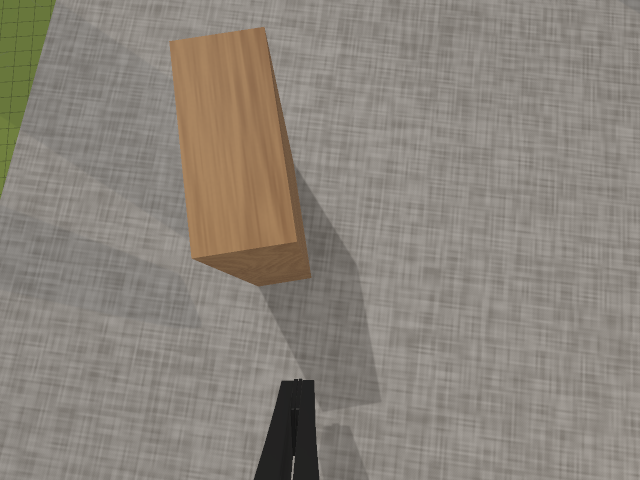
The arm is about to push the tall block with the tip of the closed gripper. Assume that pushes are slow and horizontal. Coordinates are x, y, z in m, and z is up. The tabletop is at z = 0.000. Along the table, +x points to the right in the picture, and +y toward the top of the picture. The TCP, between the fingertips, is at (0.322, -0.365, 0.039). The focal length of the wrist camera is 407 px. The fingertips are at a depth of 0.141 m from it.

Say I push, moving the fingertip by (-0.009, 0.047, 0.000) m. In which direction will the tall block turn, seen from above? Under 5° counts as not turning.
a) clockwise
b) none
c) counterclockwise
b

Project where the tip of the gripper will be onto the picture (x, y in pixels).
(274, 265)

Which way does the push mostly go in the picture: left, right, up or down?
up

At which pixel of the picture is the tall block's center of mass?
(260, 193)

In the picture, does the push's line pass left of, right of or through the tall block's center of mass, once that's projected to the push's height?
Through it

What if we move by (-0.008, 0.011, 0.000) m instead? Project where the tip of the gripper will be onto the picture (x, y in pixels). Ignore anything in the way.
(275, 367)

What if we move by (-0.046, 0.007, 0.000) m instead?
(167, 378)

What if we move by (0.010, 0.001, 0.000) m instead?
(328, 399)

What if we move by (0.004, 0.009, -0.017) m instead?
(311, 366)
